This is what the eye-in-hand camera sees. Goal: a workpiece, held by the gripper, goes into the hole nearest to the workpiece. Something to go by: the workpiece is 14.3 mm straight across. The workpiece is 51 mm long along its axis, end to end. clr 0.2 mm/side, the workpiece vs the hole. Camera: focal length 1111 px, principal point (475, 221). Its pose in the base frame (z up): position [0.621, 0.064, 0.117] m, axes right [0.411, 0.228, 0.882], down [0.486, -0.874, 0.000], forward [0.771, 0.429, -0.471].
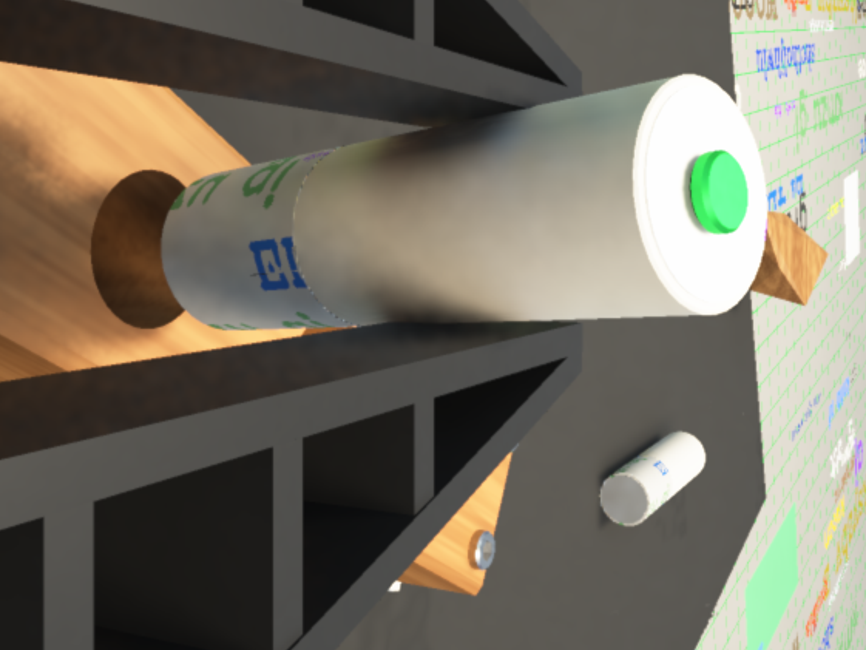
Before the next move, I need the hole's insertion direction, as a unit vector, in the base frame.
[0.00, 0.00, -1.00]
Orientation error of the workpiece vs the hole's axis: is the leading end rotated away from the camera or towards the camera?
away
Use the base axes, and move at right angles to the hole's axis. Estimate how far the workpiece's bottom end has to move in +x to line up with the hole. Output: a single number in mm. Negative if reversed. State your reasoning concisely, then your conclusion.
Move down in the image ≈ -0.1 mm, along [0.46, -0.89, 0.00]
Move away from the camera ≈ -1.4 mm, along [0.89, 0.46, 0.00]
x: -0.1 × 0.46 + -1.4 × 0.89 = -1.3 mm
Answer: -1.3
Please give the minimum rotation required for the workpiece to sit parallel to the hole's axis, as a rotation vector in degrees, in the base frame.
[-3, 16, 0]
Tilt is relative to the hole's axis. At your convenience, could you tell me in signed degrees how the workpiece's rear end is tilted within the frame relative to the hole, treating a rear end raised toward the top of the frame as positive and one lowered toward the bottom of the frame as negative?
+4°
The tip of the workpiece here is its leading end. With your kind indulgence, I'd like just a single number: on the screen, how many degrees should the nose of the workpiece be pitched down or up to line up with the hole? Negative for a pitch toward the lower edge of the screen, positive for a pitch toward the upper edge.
+4°
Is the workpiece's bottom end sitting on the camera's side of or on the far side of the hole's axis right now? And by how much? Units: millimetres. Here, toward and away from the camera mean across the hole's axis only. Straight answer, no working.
far side, 1.4 mm
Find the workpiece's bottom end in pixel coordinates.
(229, 251)
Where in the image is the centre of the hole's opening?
(152, 249)
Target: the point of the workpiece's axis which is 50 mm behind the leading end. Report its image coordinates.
(710, 193)
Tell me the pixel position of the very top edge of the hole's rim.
(154, 169)
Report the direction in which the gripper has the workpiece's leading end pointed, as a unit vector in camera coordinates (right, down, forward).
[-0.72, 0.09, 0.69]
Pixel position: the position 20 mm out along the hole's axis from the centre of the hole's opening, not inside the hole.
(330, 252)
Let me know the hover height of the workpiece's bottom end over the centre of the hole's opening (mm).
8.0 mm
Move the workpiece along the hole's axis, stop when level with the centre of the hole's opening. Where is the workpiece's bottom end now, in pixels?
(163, 250)
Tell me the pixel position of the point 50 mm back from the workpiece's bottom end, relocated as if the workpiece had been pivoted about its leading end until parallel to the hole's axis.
(794, 260)
